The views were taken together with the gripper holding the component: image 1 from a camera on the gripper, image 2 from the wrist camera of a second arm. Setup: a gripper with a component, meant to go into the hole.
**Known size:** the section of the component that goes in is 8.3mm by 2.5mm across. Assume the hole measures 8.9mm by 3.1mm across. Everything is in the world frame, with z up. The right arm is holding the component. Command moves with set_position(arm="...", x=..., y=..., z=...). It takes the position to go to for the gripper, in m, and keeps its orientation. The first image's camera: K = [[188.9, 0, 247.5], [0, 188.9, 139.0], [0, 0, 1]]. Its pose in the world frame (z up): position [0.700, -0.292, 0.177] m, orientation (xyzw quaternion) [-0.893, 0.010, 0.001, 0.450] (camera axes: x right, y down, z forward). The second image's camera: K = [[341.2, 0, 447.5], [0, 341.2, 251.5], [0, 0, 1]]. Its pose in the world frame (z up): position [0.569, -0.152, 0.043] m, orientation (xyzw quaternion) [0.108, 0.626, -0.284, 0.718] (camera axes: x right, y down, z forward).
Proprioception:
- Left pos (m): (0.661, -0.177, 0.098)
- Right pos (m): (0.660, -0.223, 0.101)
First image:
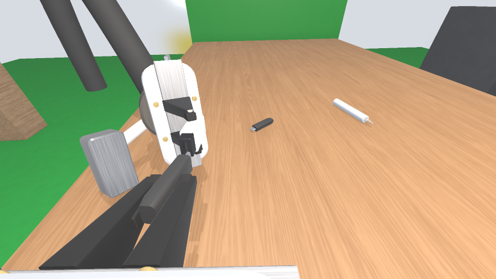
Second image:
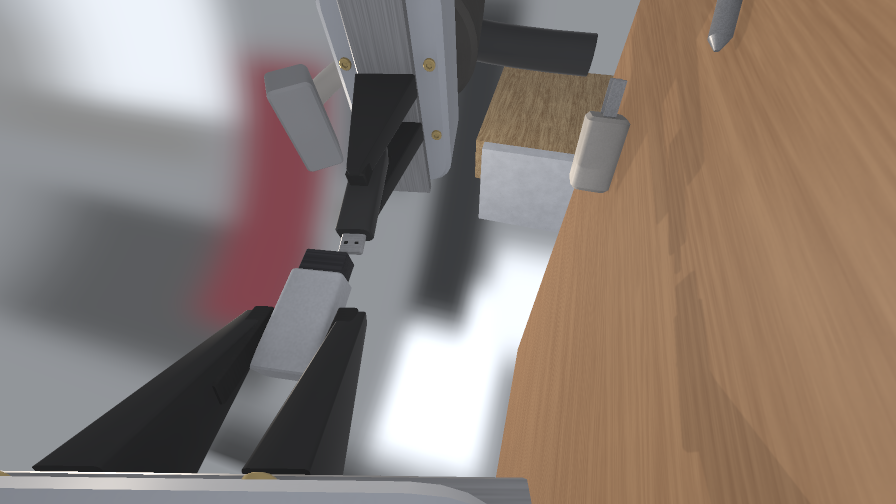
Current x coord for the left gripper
0.661 m
